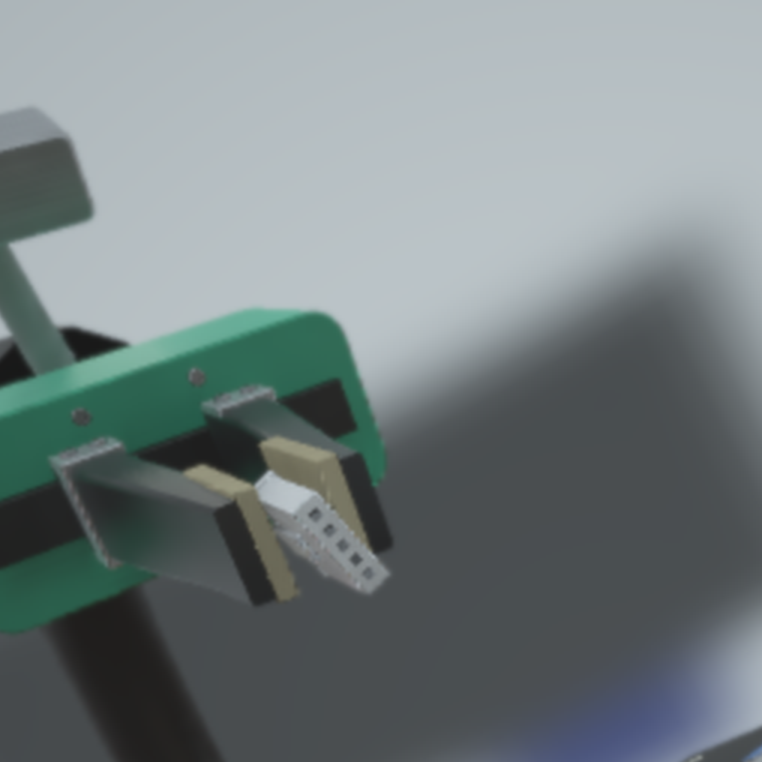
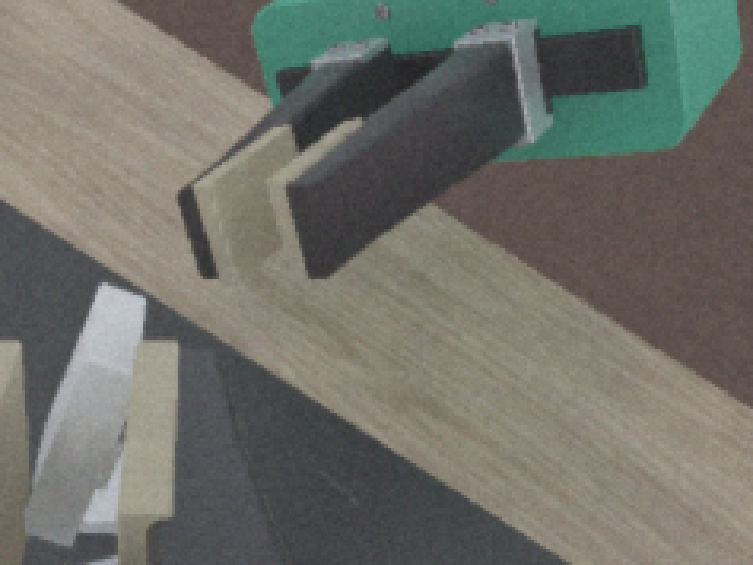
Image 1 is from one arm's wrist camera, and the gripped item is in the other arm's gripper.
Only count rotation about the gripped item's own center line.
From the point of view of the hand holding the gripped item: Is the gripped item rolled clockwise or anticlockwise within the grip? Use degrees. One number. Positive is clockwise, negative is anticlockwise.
22
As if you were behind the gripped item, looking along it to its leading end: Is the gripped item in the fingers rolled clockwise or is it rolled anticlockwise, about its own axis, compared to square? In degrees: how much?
22° clockwise
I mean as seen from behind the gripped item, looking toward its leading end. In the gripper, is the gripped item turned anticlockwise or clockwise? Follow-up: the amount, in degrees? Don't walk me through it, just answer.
22° clockwise
